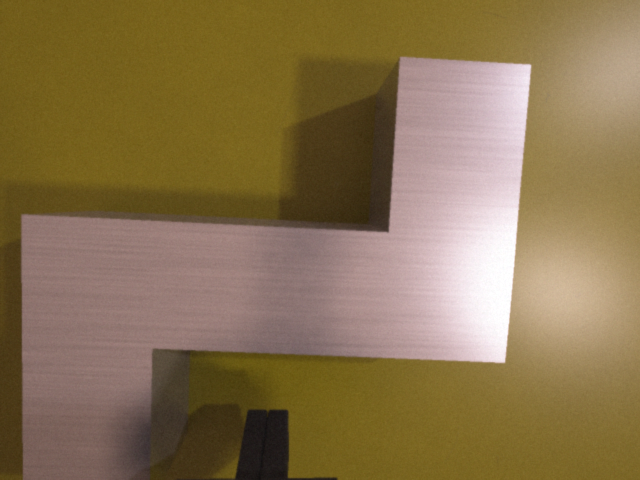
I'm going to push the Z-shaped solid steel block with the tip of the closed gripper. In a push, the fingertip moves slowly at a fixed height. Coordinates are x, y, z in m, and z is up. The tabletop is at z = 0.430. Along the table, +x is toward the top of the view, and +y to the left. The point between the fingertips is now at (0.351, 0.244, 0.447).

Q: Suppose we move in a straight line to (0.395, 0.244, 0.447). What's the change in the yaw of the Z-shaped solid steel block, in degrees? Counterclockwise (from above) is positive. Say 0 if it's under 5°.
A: 0
